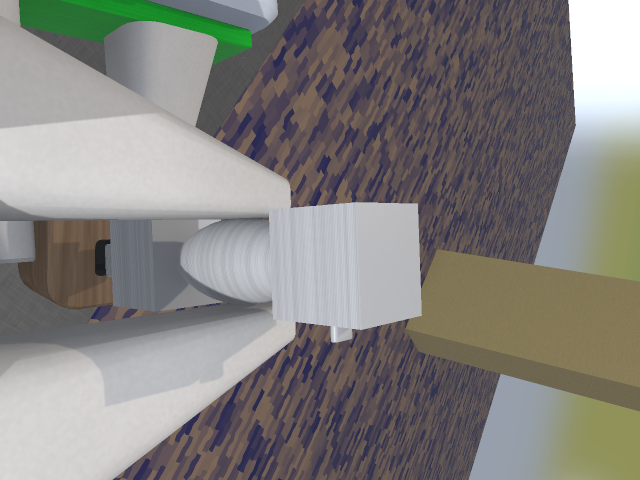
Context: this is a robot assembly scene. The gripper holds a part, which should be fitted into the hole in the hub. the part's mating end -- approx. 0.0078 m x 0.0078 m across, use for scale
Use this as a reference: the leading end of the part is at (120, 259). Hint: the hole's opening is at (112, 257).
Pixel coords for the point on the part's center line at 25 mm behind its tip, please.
(176, 260)
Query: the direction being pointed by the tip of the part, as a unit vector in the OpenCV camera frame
[-0.72, 0.02, 0.69]
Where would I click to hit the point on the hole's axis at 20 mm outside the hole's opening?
(155, 272)
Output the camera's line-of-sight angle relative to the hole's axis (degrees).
28
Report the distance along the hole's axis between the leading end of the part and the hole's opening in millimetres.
3.9 mm
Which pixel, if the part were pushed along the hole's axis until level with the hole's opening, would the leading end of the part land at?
(112, 256)
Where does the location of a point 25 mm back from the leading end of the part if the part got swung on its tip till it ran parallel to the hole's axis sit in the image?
(177, 280)
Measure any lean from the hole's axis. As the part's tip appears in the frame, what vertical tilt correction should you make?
Tip tilted up
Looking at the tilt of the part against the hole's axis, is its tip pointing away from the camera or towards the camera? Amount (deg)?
4 deg away
